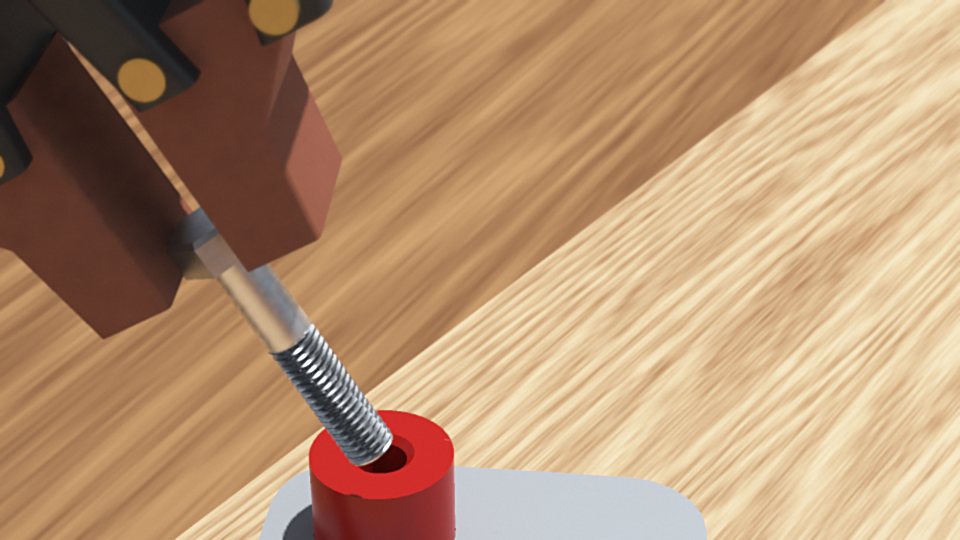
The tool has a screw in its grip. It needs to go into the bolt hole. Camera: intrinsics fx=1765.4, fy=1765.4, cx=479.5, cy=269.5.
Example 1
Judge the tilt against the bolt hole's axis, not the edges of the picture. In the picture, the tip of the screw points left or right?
right
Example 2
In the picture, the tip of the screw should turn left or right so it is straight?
left
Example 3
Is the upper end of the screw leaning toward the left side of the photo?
Yes
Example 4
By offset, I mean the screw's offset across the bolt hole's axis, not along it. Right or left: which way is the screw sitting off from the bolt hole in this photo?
left
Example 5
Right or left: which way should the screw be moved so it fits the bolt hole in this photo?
right
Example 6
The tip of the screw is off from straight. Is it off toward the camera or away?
toward
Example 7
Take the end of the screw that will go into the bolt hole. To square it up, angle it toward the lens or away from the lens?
Away from the lens
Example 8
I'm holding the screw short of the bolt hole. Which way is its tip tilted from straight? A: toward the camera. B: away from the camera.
A
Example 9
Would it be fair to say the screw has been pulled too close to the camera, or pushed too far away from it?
pulled
